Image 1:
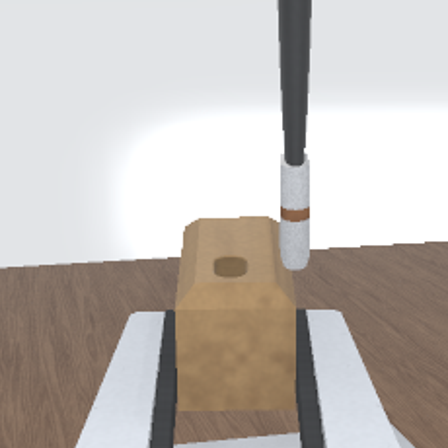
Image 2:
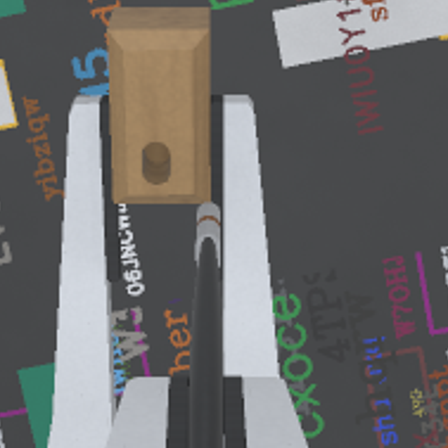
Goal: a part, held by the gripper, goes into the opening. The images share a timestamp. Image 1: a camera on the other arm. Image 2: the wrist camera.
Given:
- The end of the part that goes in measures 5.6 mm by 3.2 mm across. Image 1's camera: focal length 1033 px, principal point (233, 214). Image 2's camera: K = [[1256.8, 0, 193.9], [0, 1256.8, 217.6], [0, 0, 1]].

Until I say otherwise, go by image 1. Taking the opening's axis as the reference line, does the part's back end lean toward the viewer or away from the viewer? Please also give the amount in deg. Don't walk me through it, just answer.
0°
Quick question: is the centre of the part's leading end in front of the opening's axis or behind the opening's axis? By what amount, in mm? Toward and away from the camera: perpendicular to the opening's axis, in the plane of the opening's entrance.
in front, 6.6 mm
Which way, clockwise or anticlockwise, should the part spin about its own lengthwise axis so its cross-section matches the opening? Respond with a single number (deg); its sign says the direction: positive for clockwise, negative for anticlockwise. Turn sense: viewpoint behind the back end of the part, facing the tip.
0
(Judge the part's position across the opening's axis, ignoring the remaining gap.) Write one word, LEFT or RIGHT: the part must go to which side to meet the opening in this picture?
LEFT
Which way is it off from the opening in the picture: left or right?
Right
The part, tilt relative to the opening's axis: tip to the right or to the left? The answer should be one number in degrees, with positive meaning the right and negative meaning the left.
1
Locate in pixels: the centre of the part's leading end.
(294, 261)
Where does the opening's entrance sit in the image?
(230, 266)
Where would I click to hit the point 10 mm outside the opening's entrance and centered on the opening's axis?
(229, 189)
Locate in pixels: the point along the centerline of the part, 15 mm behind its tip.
(294, 136)
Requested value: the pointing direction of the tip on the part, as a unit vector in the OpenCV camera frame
[0.02, 0.93, 0.37]
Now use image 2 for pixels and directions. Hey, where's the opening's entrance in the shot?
(156, 164)
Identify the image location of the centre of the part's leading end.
(208, 217)
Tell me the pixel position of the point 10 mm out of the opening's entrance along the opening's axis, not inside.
(153, 189)
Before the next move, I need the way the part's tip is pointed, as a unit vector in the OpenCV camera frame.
[0.02, -0.39, 0.92]
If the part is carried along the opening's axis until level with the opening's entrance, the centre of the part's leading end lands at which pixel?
(208, 208)
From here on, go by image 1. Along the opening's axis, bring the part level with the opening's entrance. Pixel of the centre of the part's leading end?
(294, 289)
